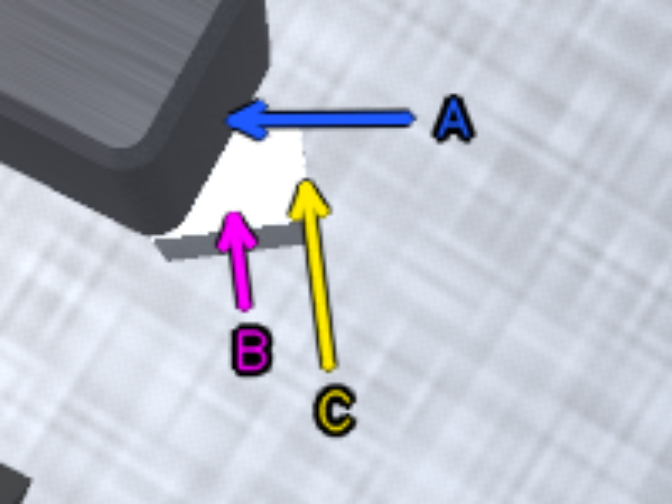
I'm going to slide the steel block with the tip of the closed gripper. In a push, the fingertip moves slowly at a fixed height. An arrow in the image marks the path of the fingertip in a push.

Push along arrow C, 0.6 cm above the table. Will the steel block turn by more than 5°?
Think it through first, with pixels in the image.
The push goes from (328, 365) to (306, 186).
In the image, it goes mostly up.
The center of mass is at (229, 189). Projected to the push's height, it's at (232, 196).
The push's line passes right of the center of mass.
Pushing up, right of the center of mass, turns it counterclockwise.
Answer: Yes
